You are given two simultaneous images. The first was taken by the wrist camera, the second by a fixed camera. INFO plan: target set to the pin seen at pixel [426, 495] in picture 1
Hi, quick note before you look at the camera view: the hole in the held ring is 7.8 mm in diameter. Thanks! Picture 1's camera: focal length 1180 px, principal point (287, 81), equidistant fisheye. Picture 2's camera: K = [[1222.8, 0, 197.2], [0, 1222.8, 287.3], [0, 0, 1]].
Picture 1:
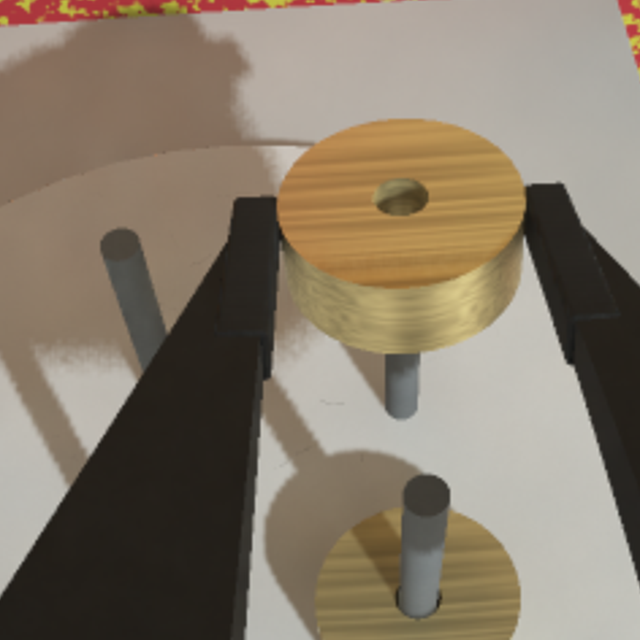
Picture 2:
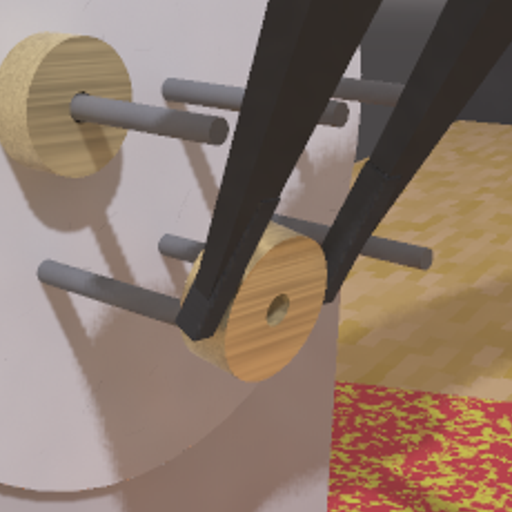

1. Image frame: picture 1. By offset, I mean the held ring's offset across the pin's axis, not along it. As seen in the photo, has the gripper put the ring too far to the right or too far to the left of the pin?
It has put it too far to the left.
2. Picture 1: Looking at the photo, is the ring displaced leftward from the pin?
Yes
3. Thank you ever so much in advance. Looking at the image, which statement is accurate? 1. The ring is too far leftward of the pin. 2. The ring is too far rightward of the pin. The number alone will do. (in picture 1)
1
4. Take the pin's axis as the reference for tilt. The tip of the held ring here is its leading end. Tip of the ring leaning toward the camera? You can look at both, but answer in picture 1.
Yes
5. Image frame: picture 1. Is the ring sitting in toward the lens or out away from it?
out
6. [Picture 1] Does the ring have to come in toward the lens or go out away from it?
in
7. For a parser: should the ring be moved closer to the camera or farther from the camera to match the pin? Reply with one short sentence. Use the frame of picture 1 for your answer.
It should be moved closer to the camera.
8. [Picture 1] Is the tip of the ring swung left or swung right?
It's swung right.
